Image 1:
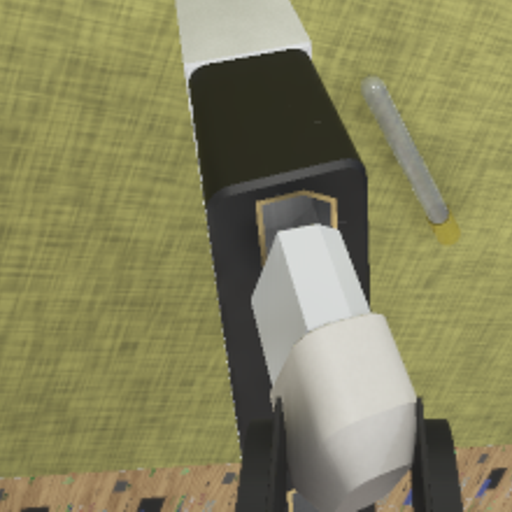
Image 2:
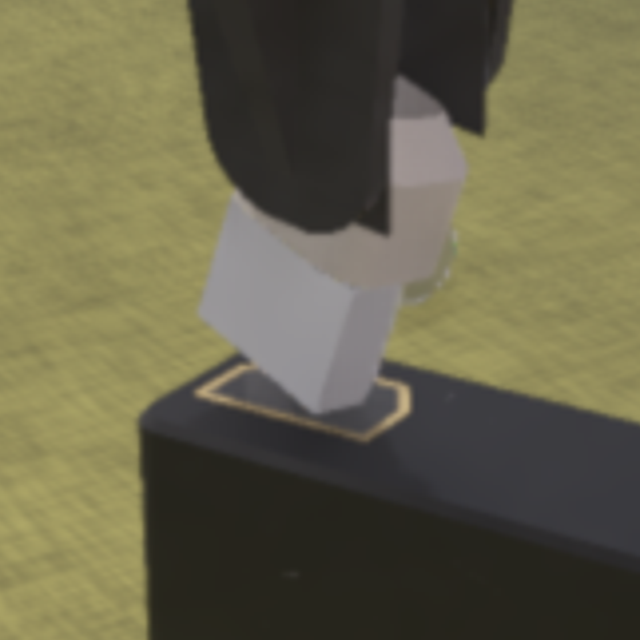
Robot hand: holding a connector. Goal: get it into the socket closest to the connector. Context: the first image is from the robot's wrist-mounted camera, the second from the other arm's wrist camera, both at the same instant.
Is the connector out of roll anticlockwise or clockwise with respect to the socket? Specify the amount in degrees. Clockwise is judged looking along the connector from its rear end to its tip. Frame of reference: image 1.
14° clockwise
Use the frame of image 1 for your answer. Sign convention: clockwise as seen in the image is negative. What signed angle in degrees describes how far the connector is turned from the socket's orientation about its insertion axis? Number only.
-14
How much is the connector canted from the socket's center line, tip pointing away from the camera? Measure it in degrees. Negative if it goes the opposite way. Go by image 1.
-17
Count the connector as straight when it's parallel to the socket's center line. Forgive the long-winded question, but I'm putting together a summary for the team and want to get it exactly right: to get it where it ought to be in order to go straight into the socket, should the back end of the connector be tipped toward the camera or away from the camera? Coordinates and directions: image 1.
Toward
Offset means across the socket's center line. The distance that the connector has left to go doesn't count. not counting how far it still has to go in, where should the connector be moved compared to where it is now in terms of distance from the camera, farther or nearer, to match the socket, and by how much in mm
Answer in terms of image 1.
farther, 1.9 mm
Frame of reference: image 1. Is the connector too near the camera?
Yes
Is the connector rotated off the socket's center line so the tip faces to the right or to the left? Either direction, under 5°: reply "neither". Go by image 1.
neither
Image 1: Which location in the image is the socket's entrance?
(299, 242)
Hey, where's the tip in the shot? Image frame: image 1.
(296, 259)
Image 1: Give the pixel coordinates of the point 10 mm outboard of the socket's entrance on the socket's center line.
(311, 281)
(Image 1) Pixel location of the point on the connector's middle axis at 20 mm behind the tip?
(330, 367)
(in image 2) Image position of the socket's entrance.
(314, 393)
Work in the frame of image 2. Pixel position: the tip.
(294, 356)
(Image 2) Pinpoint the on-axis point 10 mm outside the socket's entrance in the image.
(313, 320)
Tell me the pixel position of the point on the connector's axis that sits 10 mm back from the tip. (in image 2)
(315, 288)
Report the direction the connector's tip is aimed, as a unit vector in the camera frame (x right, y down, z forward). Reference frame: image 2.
[-0.28, 0.87, 0.40]
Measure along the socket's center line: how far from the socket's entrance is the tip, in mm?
5.5 mm
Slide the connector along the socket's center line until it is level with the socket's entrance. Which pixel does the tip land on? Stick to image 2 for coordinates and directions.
(295, 396)
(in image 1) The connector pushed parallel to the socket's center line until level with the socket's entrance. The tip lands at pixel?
(289, 238)
